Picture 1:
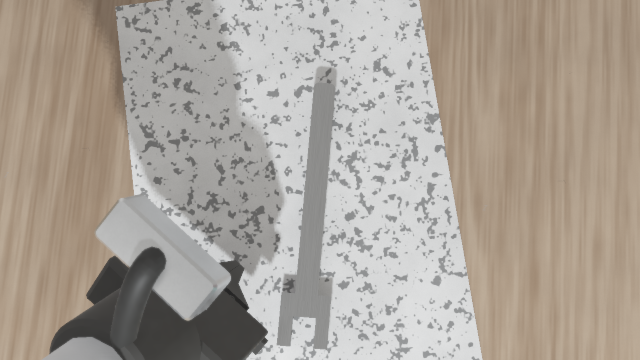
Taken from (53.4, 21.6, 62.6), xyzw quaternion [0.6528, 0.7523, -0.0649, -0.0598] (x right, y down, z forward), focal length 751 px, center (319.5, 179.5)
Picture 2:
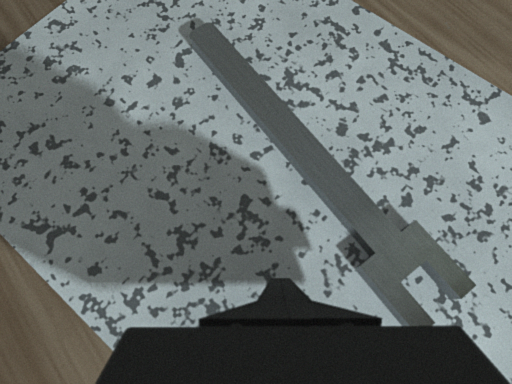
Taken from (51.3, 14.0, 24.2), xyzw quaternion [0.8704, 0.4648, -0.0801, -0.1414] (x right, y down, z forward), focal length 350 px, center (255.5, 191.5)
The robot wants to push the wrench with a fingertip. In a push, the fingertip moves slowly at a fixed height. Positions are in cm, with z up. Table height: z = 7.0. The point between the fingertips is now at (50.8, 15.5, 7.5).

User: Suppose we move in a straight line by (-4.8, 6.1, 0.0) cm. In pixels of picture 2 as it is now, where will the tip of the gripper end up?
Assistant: (322, 139)

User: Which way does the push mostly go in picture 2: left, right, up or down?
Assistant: up

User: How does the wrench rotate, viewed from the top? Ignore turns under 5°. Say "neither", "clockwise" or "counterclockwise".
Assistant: neither
